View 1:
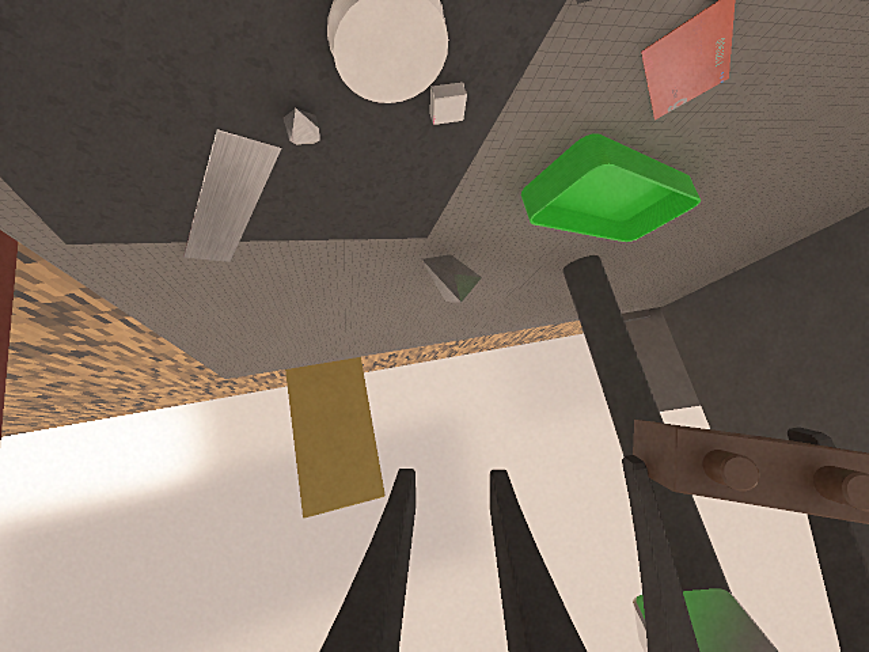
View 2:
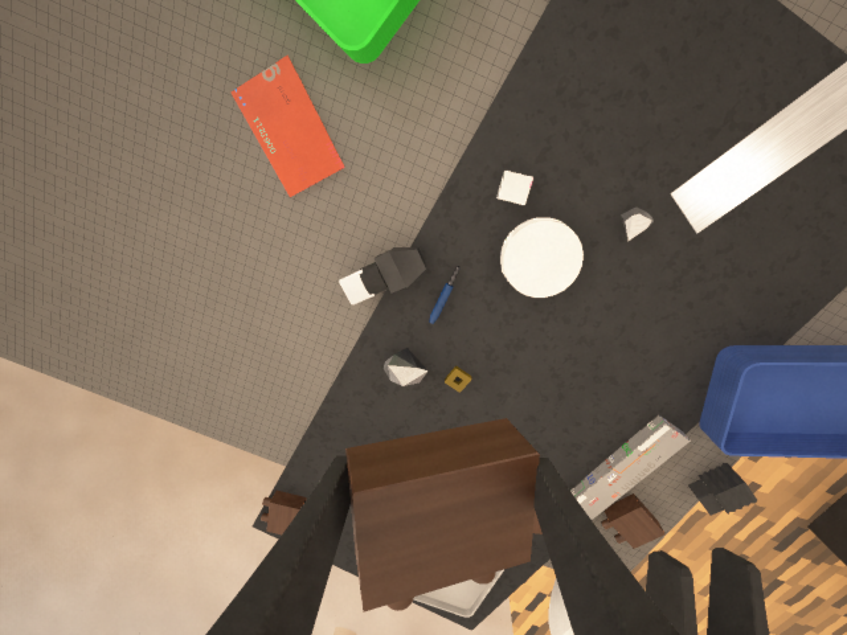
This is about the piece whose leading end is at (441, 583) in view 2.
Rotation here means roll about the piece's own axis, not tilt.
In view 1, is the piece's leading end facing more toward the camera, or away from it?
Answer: Toward
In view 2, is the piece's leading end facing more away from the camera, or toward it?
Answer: Away
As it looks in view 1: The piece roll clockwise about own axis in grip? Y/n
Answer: Yes
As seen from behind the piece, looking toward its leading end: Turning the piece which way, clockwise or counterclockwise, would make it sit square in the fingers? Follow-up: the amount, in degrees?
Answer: 19° clockwise
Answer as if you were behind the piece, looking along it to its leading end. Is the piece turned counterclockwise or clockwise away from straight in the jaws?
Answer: Counterclockwise
